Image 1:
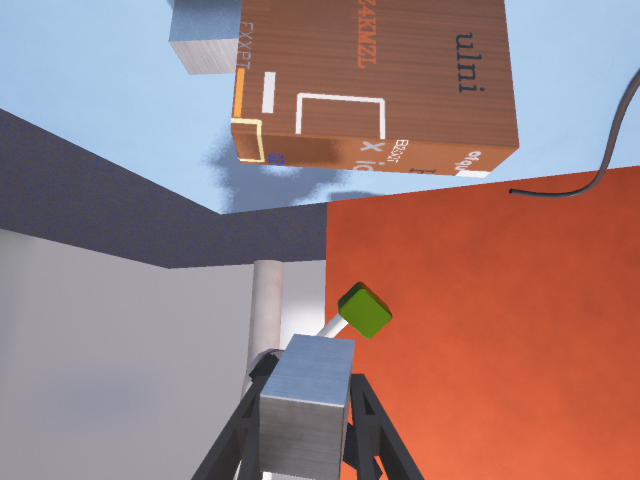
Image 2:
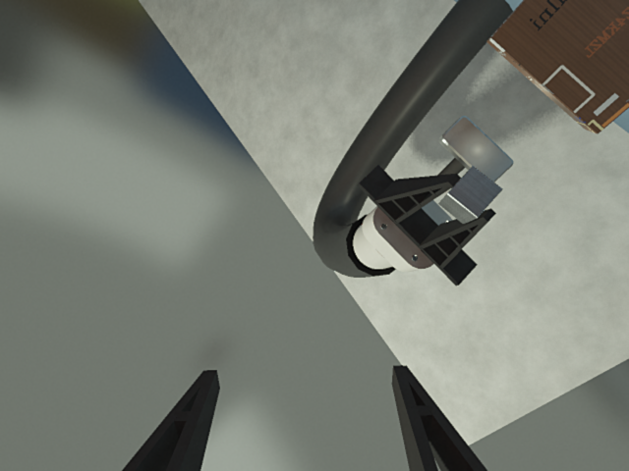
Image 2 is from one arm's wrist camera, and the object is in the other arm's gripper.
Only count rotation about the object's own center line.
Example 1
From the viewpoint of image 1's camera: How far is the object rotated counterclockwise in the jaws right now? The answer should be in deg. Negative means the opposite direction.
-5
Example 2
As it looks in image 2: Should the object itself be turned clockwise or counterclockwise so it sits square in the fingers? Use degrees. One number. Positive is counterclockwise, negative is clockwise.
-5
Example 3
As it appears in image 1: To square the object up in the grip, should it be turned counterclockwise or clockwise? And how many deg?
Counterclockwise, 5 degrees
